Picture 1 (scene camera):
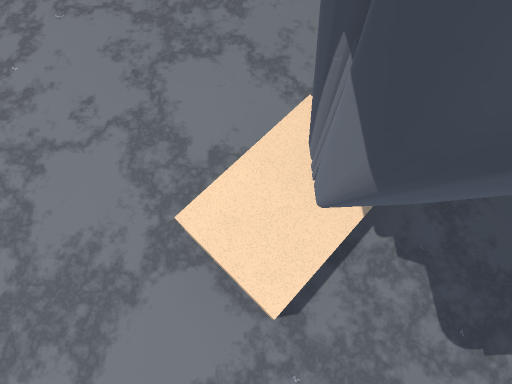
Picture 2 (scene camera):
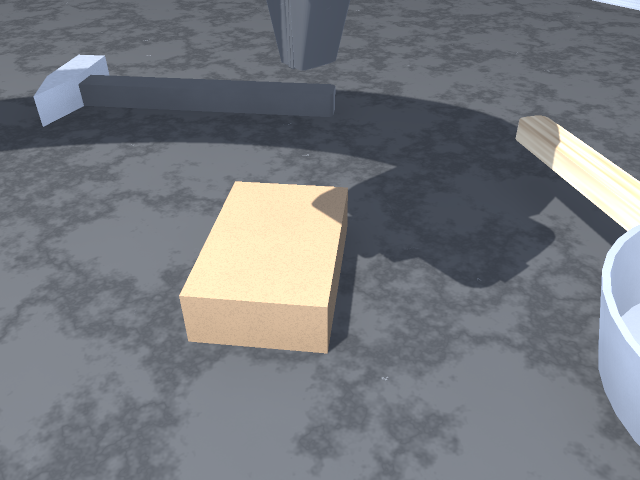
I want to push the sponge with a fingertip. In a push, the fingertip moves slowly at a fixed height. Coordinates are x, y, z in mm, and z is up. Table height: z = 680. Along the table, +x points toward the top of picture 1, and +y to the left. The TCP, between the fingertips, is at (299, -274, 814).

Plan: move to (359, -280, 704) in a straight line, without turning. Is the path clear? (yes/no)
no
